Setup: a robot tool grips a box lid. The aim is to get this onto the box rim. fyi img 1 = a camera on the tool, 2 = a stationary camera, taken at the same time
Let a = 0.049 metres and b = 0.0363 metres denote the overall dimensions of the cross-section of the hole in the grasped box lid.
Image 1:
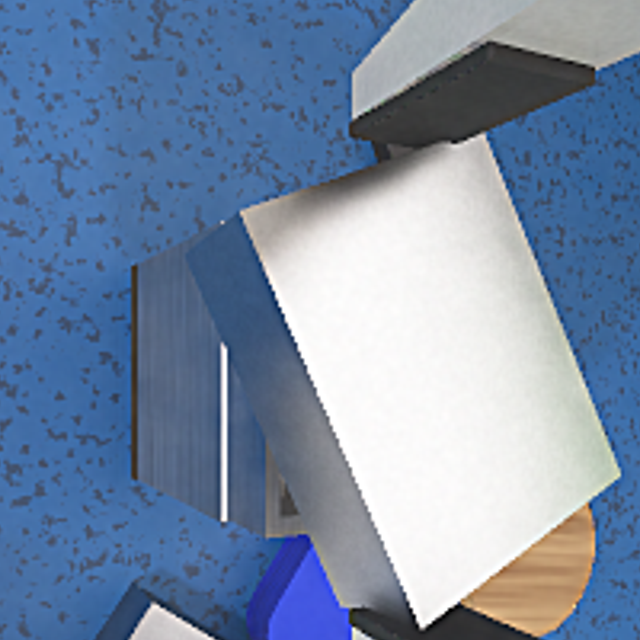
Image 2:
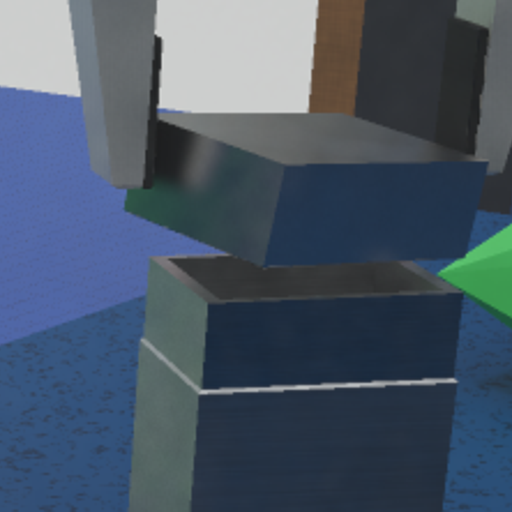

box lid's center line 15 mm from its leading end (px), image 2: [310, 157]
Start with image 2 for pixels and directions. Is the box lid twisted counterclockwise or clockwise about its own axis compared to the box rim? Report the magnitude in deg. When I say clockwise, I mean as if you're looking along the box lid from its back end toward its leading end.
counterclockwise, 23°
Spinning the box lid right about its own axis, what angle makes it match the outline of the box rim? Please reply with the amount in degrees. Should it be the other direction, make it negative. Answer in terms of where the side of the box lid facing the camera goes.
-23
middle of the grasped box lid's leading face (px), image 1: [372, 377]
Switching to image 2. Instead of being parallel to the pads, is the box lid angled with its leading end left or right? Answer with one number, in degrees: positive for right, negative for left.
-7
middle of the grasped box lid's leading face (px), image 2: [293, 235]
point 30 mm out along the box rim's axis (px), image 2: [316, 115]
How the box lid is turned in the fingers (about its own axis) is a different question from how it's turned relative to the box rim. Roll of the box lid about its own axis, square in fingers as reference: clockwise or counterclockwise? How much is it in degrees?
counterclockwise, 23°
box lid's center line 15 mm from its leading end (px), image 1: [435, 363]
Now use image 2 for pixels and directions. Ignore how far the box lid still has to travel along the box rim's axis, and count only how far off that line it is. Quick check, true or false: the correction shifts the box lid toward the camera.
True
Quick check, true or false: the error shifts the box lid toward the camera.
False
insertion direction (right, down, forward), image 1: [-0.45, 0.00, 0.89]
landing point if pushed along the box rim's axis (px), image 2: [289, 269]
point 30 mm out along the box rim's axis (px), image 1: [500, 371]
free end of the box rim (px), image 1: [371, 371]
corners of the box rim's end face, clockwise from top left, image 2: [149, 256], [387, 247], [463, 292], [208, 303]
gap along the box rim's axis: 7 mm
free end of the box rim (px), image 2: [301, 274]
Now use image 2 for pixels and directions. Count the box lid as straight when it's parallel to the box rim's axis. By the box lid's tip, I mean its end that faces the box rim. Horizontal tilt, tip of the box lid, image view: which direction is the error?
Left
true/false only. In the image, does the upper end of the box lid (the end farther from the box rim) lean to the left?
false
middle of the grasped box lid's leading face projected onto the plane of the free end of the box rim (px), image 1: [349, 377]
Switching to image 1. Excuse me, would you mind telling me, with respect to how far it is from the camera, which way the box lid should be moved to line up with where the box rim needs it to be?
Farther from the camera
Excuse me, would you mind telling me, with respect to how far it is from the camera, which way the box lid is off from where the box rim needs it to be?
Too near the camera
